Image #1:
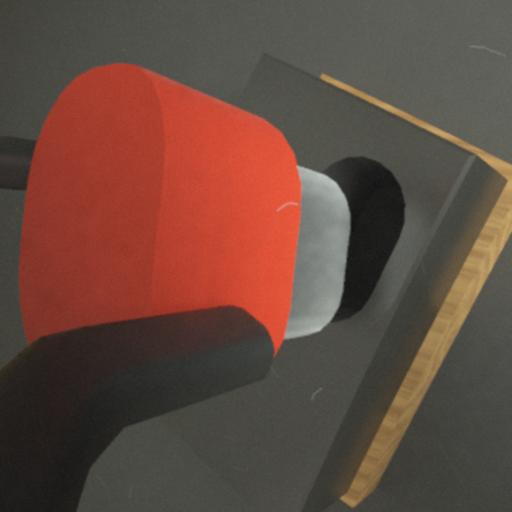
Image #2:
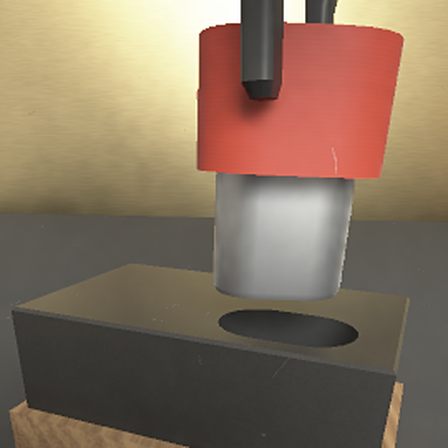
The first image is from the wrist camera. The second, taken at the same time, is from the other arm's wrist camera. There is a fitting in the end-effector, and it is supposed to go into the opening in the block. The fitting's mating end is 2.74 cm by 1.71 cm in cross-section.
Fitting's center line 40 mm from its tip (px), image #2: (294, 72)
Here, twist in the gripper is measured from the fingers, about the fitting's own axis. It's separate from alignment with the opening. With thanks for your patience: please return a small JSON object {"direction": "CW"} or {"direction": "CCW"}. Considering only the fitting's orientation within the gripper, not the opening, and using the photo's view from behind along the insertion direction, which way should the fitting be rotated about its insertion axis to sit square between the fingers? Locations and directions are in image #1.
{"direction": "CW"}
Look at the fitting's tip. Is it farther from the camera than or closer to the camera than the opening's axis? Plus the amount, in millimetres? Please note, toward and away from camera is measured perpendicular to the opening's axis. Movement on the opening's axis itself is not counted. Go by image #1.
Farther, 2.0 mm
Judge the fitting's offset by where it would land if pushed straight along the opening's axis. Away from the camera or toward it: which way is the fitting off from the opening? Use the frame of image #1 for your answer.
away
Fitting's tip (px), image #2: (275, 289)
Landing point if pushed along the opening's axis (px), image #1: (329, 254)
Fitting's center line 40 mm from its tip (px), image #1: (107, 238)
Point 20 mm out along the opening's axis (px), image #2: (295, 232)
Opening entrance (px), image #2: (286, 326)
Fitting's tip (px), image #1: (305, 253)
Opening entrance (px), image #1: (339, 239)
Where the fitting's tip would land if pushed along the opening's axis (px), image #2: (272, 323)
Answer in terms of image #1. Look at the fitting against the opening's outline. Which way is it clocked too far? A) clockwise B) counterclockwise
B
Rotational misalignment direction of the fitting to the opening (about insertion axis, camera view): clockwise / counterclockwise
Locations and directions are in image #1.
counterclockwise
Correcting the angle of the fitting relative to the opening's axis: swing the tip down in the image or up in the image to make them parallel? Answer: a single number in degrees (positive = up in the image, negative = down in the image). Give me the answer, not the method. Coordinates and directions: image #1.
0.5
